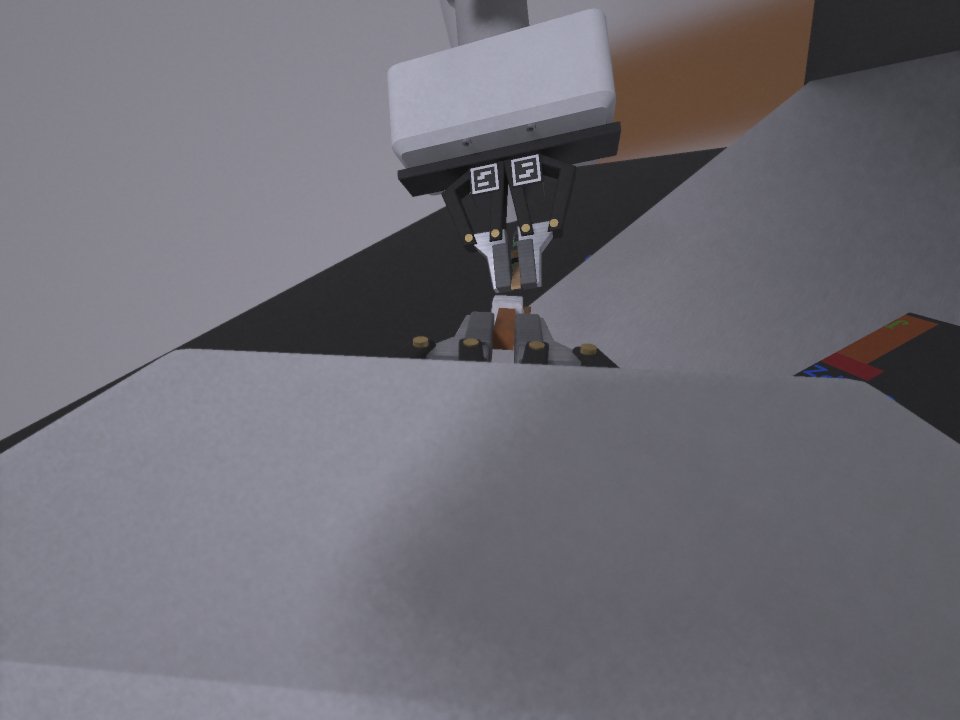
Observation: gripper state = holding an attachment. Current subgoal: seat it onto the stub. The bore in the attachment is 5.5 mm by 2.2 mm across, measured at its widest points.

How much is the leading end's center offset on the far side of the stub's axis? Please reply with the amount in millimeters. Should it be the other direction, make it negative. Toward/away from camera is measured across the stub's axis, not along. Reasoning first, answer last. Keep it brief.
Leading end at (508, 306), stub at (515, 287)
Gap along the axis ≈ 21.4 mm
Pushed straight on, it lands at (510, 287)
Its miss has a component of 0.6 px away from the camera
Scale that way ≈ 1.71 px/mm
Offset = 0.6 / 1.71 = 0.4 mm
=> +0.4
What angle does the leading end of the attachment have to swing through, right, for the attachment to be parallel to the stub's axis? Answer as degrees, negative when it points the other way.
0
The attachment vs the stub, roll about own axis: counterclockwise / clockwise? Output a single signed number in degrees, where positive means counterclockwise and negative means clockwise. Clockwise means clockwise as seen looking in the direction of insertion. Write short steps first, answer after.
Across its leading end, its midline runs from (493, 305) to (522, 307)
Matched to the stub, that would run from (494, 308) to (522, 304)
So it's rolled about 12° clockwise
=> -12
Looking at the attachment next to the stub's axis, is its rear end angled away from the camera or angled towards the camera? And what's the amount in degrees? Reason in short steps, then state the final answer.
Leading end at (508, 306)
50 mm back along its center line: (504, 330)
If it were straight, that would be at (500, 367)
The difference has a component of 33.8 px towards the camera
At about 2.15 px/mm, that's 33.8 / 2.15 = 15.7 mm
Its rear end leans asin(15.7 / 50) = 18° that way, so its leading end points away from the camera
=> towards, 18°
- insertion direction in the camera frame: [0.12, -0.58, 0.80]
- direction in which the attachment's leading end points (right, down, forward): [0.09, -0.30, 0.95]
